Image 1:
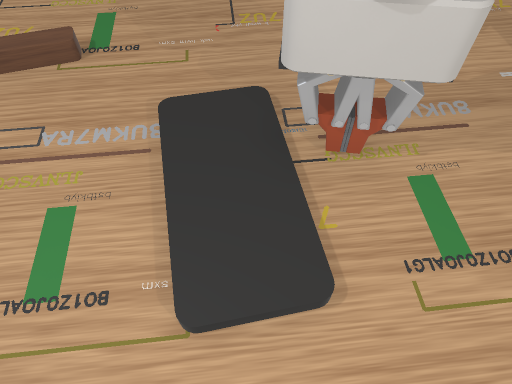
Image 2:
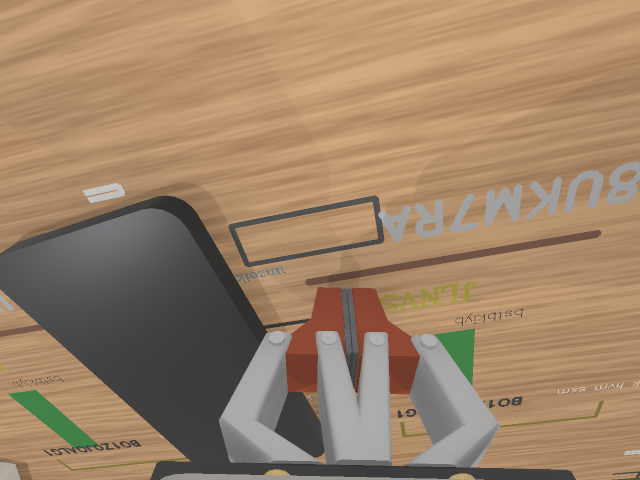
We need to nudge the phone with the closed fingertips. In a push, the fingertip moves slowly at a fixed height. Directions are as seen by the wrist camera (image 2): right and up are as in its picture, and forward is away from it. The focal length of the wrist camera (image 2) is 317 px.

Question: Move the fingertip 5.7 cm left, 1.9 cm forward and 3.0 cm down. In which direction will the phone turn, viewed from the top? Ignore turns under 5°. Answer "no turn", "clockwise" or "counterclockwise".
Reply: no turn

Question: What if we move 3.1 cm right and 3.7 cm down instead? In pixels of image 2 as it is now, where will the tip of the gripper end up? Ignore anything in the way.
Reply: (425, 404)
